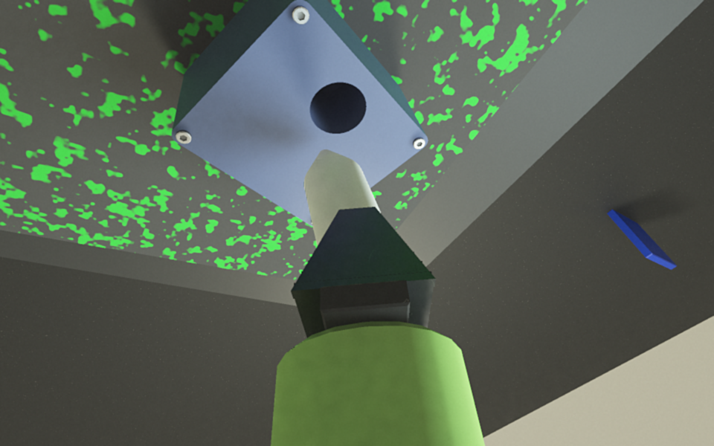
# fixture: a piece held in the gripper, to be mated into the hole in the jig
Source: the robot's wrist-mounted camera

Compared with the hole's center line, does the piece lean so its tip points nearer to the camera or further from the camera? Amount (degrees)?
further, 6°

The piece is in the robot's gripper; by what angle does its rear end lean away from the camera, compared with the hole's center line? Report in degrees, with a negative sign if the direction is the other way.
-6

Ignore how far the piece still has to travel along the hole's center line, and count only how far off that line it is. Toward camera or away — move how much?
15.7 mm toward the camera.

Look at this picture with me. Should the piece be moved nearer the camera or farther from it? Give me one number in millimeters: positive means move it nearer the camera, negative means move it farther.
+15.7 mm

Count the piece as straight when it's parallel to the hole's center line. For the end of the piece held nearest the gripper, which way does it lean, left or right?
right

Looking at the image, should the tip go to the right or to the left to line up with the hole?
right

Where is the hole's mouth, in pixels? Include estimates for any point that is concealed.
(338, 109)

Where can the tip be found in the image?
(325, 155)

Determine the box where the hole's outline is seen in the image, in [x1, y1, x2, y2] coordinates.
[309, 82, 366, 133]

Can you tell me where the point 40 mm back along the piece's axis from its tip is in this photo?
(340, 201)

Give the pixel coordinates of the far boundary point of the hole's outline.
(344, 132)

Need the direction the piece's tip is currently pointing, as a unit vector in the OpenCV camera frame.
[-0.24, -0.63, 0.74]

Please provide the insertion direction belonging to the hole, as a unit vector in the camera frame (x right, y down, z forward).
[-0.20, -0.71, 0.67]

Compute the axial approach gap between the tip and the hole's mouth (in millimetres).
12.7 mm

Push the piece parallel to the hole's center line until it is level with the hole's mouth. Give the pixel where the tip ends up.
(321, 140)

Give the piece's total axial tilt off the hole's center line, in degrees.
7°
